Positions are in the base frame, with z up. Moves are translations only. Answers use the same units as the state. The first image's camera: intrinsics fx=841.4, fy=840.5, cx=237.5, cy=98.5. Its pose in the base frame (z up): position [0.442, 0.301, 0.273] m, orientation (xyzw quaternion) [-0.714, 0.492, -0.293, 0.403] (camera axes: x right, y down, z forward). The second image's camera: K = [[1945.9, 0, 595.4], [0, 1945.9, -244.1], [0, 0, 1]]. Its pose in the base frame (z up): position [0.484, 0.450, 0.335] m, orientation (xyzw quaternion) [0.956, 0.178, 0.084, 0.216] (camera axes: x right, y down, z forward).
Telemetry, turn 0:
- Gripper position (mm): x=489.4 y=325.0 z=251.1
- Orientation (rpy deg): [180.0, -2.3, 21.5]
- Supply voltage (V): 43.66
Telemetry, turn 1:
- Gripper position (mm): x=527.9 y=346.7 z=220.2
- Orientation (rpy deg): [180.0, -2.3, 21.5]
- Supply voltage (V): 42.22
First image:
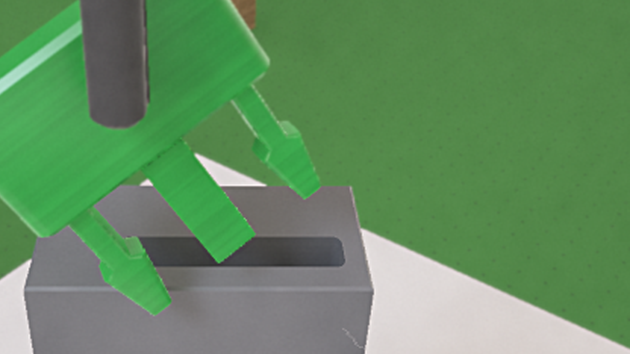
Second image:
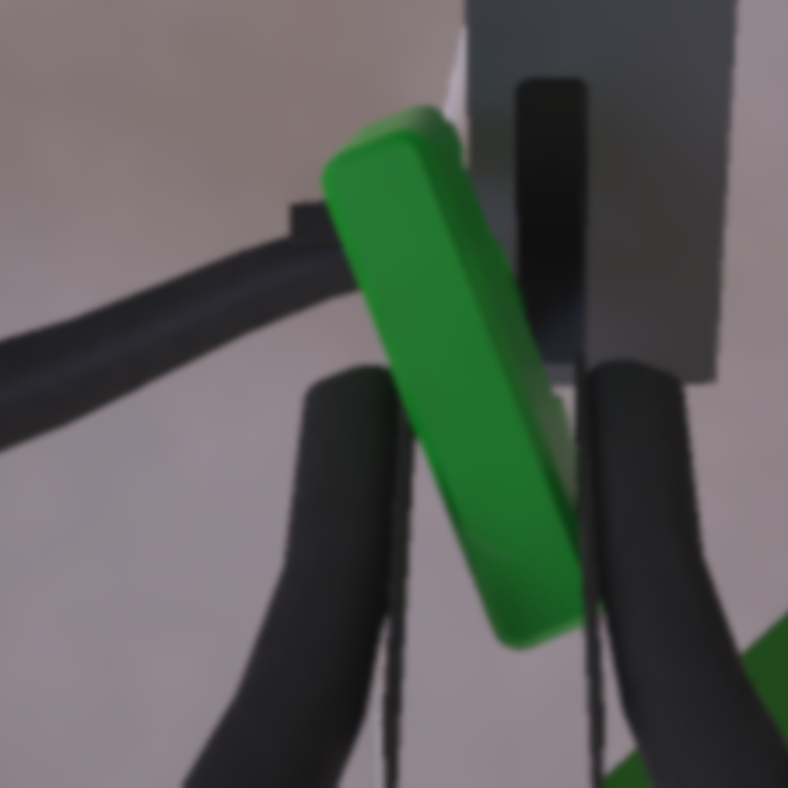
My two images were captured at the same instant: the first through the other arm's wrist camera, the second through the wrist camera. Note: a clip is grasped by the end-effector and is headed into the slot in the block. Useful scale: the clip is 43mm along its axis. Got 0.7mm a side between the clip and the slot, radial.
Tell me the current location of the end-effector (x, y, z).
x=527.9 y=346.7 z=220.2
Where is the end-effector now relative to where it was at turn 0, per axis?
x=38.5 y=21.7 z=-30.9
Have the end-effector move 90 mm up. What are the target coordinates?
x=527.9 y=346.7 z=310.2
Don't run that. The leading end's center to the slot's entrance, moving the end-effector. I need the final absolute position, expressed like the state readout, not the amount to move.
x=534.3 y=349.0 z=212.3
